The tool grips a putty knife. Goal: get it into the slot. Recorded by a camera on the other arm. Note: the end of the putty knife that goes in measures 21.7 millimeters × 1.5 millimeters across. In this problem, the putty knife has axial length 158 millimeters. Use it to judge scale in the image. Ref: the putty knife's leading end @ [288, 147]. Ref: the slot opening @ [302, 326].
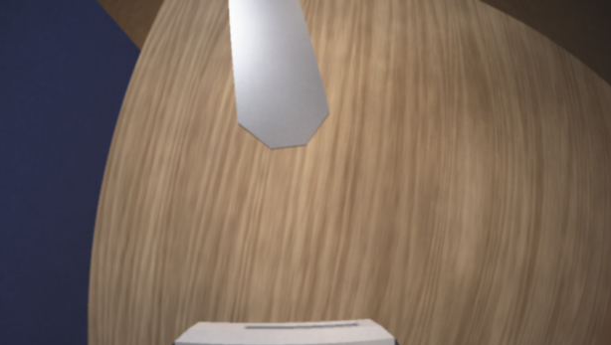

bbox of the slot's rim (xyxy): [244, 321, 360, 328]
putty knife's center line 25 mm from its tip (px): [275, 65]
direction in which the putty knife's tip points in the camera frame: [0.12, 0.98, -0.14]
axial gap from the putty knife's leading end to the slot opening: 39.6 mm
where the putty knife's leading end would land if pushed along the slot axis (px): [292, 328]
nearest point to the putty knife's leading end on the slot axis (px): [298, 150]
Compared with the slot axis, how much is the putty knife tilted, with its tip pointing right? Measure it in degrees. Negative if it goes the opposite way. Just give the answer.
6
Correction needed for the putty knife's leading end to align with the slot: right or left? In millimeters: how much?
2.1 mm right
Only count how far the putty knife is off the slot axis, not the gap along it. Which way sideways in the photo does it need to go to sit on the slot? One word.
right
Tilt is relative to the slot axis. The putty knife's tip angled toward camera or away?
toward
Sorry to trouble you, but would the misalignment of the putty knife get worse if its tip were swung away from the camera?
No
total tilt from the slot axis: 7°
